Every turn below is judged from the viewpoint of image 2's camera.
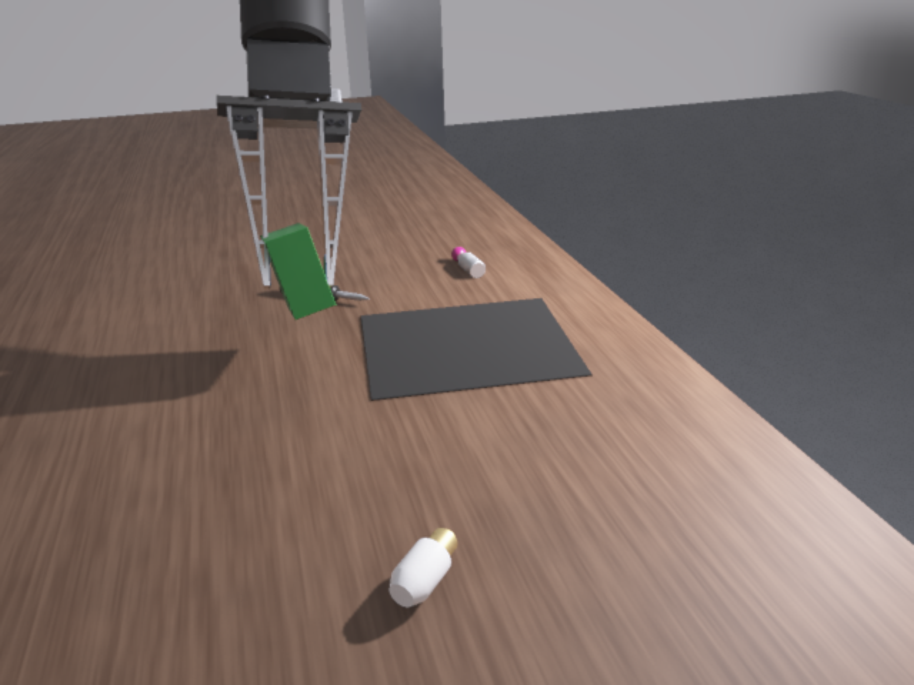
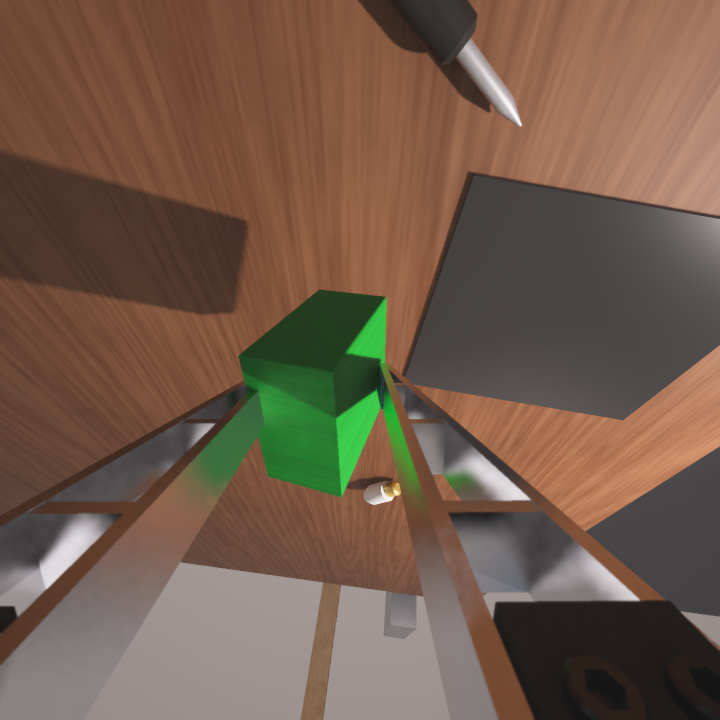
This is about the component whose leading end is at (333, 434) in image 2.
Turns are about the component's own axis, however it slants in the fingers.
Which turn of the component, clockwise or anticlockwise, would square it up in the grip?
Anticlockwise

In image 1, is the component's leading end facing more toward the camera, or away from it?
Toward

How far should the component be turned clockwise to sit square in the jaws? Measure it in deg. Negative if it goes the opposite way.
-19
